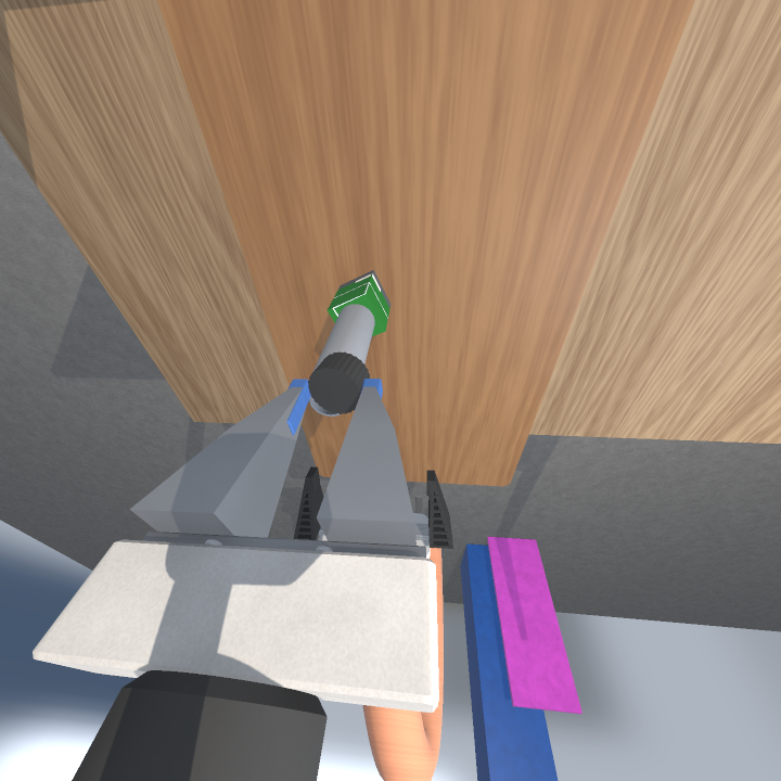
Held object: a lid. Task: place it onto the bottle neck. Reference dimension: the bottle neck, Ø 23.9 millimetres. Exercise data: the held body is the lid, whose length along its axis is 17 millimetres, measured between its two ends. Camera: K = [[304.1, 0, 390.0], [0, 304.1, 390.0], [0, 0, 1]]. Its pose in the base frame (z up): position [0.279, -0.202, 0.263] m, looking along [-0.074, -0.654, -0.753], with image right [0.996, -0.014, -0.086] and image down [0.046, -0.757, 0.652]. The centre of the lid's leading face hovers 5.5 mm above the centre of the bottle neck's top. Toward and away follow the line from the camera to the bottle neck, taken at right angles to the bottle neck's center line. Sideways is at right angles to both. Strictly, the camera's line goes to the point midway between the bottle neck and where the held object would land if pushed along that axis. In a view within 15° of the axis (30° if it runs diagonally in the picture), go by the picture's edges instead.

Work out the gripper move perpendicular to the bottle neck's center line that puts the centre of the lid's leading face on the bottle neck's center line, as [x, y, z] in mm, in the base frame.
[-15.6, -28.0, 0.0]
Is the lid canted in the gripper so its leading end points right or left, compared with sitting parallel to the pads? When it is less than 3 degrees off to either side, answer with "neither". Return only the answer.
Right
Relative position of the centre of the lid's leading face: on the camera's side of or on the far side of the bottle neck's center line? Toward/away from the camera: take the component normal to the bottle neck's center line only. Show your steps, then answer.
Leading end at (345, 375), bottle neck at (327, 403)
Gap along the axis ≈ 5.5 mm
Pushed straight on, it lands at (347, 369)
Its miss has a component of 39.0 px towards the camera
Scale that way ≈ 1.23 px/mm
Offset = 39.0 / 1.23 = 31.7 mm
Final answer: Camera's side
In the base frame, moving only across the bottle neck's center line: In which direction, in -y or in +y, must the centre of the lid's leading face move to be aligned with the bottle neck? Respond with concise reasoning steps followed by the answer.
Move right ≈ -4.5 mm, along [0.93, -0.36, 0.00]
Move away from the camera ≈ 31.8 mm, along [-0.36, -0.93, 0.00]
y: -4.5 × -0.36 + 31.8 × -0.93 = -28.0 mm
Final answer: -y
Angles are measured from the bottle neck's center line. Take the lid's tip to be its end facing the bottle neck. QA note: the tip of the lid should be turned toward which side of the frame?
Left
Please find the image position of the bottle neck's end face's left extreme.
(309, 398)
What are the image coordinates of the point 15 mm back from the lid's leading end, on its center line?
(335, 390)
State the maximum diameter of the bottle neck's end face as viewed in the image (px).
37 px
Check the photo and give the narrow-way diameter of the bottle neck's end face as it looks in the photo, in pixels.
25 px
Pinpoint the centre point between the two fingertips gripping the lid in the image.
(337, 385)
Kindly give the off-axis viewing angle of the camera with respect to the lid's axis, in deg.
39 degrees
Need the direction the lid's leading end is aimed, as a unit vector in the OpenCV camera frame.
[0.23, -0.56, 0.79]
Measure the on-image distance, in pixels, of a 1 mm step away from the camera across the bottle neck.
1.1
